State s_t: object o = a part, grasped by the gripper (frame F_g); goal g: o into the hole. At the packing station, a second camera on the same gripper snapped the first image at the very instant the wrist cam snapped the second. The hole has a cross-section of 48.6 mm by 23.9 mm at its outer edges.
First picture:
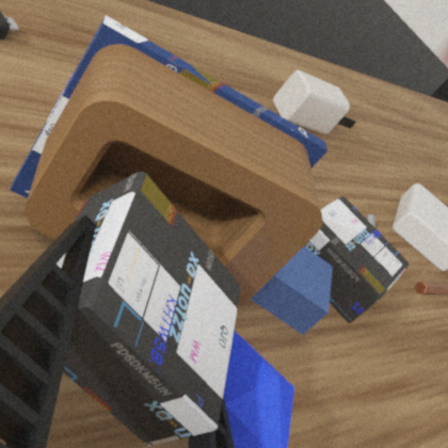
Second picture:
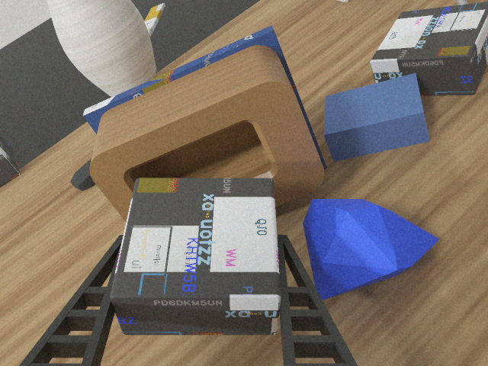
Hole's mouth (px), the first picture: (169, 210)
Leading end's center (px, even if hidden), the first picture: (165, 244)
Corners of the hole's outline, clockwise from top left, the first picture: (113, 143), (262, 217), (217, 266), (74, 202)
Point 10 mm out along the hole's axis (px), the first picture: (168, 233)
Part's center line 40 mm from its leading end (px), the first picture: (128, 362)
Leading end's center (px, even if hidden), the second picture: (206, 198)
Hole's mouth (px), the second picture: (202, 173)
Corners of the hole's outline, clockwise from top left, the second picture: (126, 175), (251, 122), (274, 172), (158, 219)
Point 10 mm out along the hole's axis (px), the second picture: (203, 190)
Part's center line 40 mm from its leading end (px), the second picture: (198, 299)
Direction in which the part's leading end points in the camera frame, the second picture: [0.00, -0.71, 0.71]
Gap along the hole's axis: 12.7 mm
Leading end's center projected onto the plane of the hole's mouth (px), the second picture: (204, 177)
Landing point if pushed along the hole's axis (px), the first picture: (166, 214)
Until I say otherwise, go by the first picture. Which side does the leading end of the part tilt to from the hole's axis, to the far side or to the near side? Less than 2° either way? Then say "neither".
neither
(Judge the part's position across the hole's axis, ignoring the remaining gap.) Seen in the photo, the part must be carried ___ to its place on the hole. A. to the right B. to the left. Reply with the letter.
A
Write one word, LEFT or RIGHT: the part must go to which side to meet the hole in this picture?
RIGHT
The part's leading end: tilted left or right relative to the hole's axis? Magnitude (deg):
Right, 10.4°
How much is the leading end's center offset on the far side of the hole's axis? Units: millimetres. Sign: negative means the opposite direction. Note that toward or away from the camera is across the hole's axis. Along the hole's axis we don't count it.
1.6
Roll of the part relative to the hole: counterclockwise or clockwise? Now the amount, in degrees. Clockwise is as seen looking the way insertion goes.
Clockwise, 22.0°
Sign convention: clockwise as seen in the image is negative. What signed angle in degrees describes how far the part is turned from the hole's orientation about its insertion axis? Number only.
-22.0
